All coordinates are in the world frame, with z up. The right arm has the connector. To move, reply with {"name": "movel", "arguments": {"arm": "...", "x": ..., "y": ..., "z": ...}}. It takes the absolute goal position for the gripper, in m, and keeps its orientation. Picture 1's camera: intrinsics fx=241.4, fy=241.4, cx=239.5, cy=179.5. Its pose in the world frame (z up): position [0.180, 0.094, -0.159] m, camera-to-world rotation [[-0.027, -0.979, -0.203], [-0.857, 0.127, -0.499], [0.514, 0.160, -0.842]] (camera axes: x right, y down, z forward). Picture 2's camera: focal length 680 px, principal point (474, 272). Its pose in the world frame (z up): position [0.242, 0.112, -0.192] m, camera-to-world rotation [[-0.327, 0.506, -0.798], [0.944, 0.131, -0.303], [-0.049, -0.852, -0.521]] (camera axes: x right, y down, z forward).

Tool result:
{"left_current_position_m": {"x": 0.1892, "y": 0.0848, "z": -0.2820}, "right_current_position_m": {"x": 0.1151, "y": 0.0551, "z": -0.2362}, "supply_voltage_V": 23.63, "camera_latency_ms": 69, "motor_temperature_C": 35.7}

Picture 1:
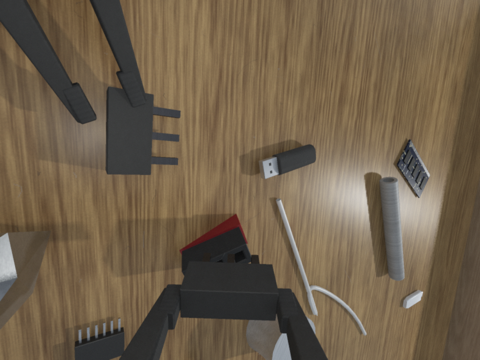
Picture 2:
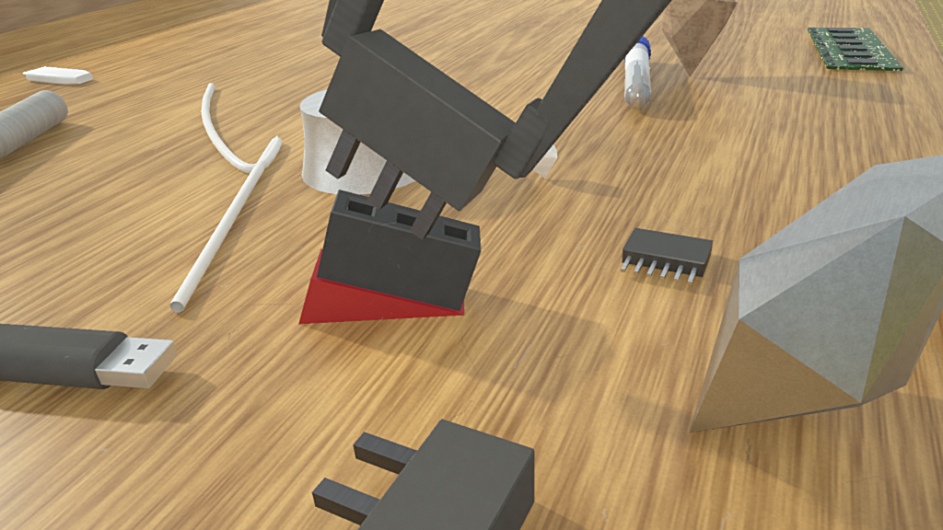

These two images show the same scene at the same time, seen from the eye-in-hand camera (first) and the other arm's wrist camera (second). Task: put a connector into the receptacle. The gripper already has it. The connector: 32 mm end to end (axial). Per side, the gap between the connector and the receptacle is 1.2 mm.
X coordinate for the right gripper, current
0.1151
